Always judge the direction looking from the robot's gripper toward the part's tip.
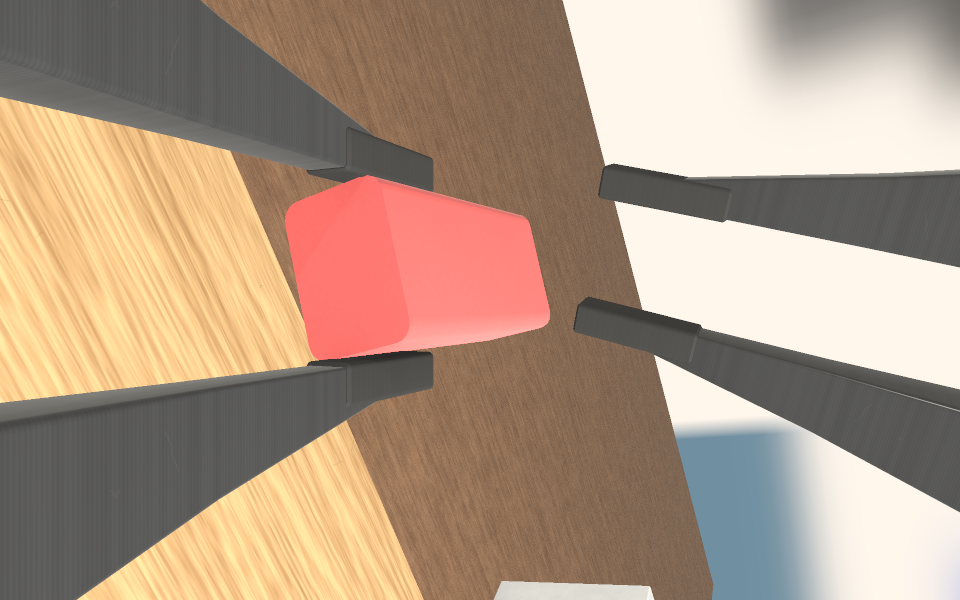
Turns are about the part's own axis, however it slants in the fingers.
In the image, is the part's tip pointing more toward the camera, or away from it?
away
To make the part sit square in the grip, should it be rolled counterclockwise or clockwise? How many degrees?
14 degrees clockwise
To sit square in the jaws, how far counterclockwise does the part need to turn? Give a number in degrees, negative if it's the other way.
-14
